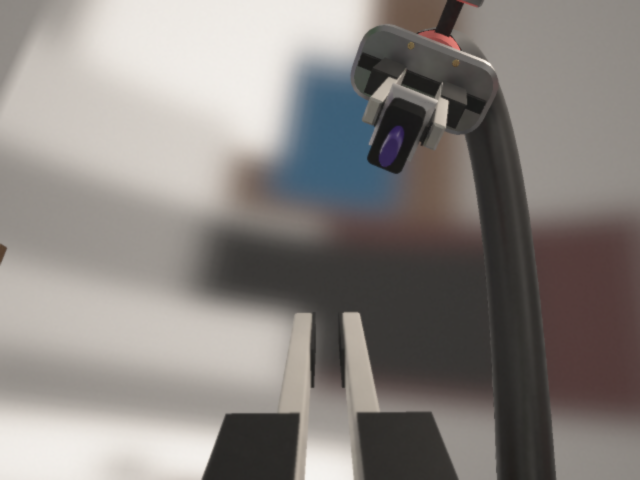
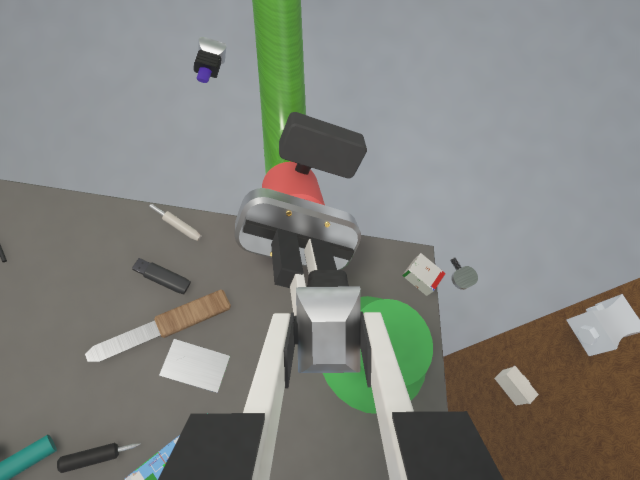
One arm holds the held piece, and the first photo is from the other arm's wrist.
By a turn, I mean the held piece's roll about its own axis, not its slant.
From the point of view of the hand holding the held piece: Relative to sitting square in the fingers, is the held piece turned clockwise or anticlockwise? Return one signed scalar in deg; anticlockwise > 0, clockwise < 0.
0
